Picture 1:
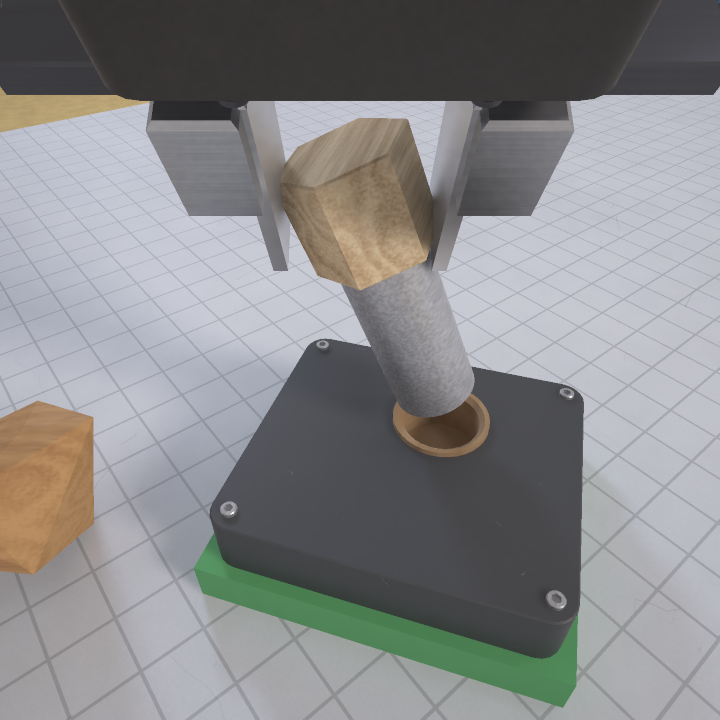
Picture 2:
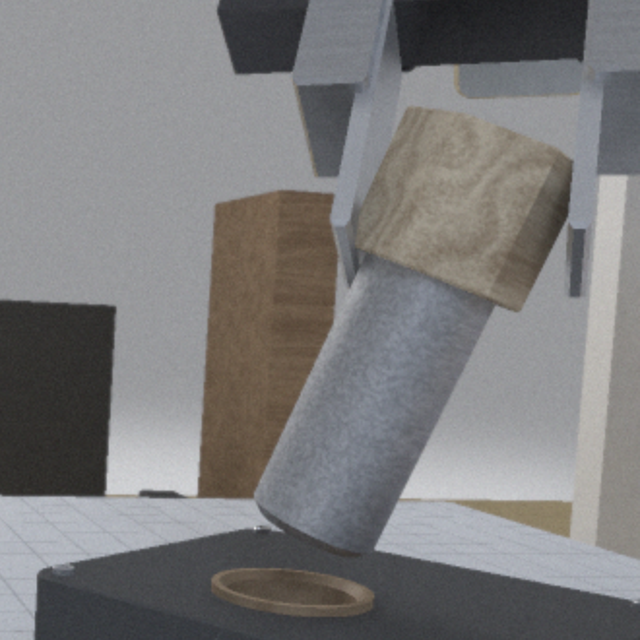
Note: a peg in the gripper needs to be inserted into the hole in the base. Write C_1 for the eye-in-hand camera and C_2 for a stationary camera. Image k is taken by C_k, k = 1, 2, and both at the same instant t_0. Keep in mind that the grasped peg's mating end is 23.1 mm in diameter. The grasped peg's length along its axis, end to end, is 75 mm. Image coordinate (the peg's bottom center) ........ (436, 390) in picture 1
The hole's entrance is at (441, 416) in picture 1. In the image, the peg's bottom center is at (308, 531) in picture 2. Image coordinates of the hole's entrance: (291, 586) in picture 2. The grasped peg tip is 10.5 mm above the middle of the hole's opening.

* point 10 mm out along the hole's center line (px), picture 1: (444, 392)
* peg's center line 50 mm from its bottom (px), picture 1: (378, 249)
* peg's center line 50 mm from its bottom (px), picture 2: (430, 277)
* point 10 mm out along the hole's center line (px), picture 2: (295, 532)
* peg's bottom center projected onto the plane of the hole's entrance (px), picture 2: (304, 588)
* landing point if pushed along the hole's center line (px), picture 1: (433, 416)
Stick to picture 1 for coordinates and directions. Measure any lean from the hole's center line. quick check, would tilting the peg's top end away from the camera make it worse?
no
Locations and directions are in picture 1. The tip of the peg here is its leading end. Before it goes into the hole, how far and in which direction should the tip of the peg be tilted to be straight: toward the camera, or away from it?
5° toward the camera
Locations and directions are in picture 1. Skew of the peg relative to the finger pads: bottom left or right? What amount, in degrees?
right, 21°
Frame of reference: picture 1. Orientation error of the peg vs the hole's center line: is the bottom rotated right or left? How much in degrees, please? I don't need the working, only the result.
right, 20°
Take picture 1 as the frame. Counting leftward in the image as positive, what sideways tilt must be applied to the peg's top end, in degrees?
-20°
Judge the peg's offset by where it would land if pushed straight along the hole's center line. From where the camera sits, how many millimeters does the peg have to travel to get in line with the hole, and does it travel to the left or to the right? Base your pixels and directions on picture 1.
2.2 mm, to the right
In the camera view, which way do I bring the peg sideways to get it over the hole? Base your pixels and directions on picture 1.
To the right
